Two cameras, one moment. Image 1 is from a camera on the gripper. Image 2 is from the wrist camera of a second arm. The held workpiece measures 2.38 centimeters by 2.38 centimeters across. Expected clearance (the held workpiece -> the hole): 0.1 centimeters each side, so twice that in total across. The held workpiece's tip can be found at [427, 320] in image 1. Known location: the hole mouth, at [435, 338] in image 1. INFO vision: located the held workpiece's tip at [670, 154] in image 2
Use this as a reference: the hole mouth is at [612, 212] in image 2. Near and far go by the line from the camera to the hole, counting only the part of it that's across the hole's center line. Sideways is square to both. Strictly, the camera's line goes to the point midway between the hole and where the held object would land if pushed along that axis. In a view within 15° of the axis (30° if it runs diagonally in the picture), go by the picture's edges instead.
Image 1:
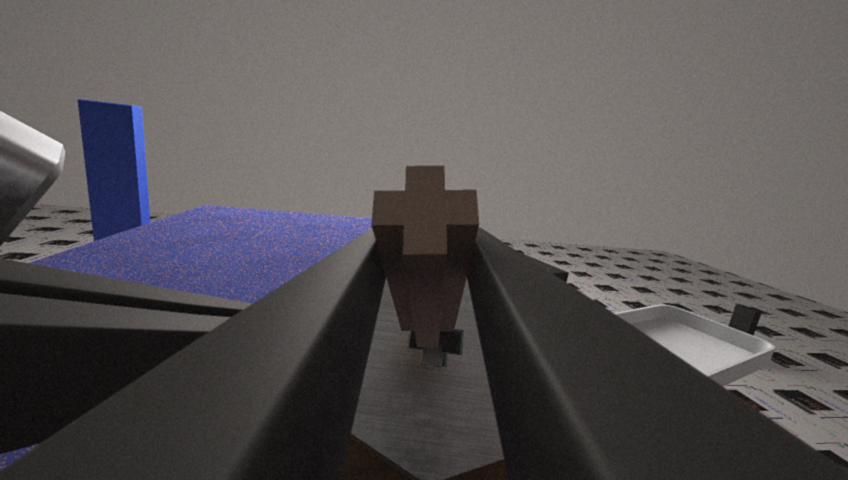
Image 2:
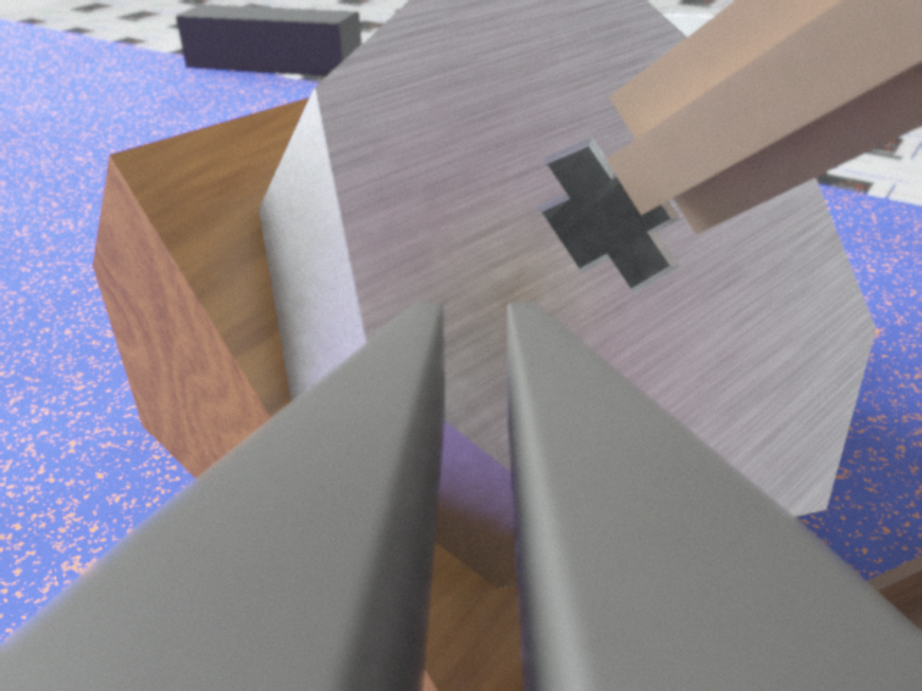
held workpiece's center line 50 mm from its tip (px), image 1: [426, 279]
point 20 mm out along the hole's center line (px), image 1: [438, 322]
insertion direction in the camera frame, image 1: [-0.04, 0.58, 0.81]
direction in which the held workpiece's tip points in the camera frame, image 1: [0.03, 0.46, 0.89]
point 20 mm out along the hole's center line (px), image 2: [688, 147]
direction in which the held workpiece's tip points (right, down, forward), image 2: [-0.47, 0.23, 0.85]
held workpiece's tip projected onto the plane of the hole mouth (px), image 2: [593, 221]
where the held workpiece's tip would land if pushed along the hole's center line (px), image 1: [425, 337]

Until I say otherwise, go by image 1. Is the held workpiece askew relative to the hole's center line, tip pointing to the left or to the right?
right

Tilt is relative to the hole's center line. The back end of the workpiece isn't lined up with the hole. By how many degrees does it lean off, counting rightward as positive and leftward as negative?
-2°

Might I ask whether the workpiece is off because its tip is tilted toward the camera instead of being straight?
No

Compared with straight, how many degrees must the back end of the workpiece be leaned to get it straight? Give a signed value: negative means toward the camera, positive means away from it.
+8°

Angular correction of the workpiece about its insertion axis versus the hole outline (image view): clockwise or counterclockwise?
clockwise

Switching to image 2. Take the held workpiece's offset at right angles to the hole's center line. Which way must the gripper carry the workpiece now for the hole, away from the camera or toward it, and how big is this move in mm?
Away from the camera, 5.1 mm.

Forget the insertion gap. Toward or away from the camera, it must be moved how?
Away from the camera
